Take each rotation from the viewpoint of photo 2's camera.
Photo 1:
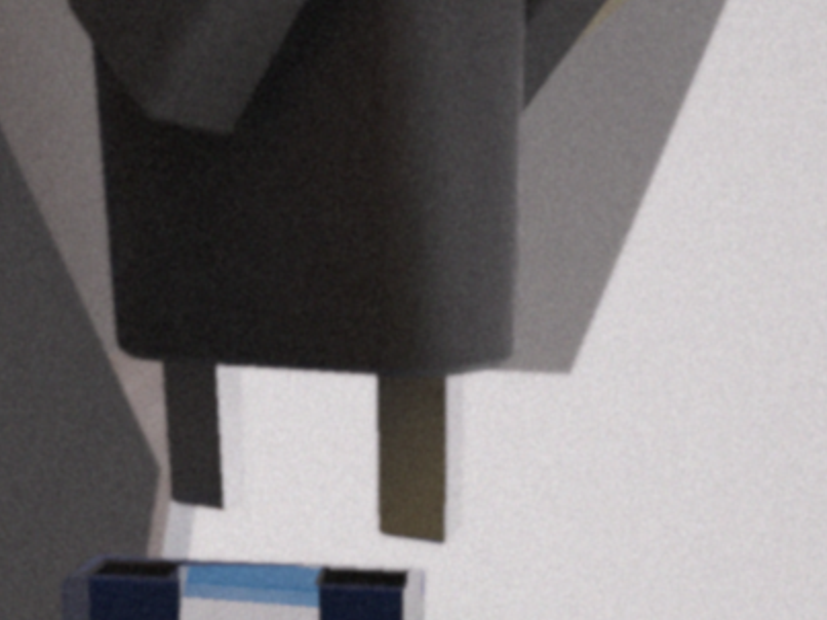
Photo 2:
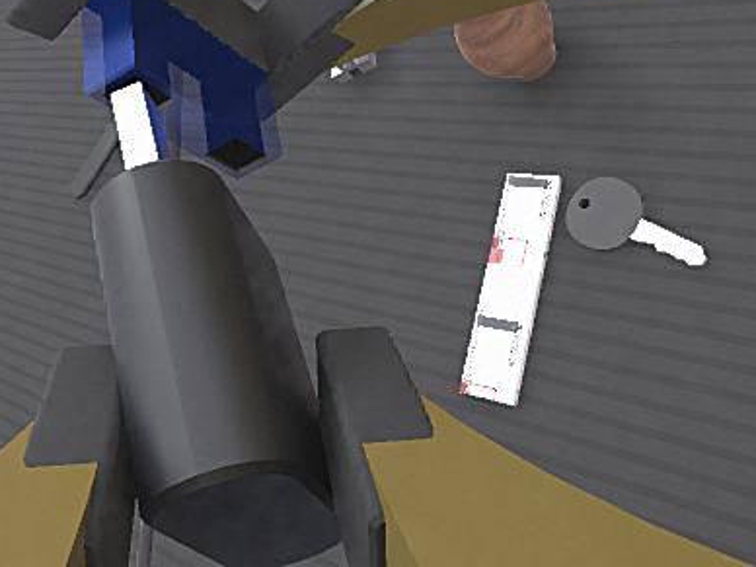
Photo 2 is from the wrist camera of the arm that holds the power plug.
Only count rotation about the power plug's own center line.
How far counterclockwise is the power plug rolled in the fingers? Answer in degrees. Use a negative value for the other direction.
17.7
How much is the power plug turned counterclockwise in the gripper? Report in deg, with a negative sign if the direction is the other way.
17.7
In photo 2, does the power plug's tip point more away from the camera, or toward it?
away
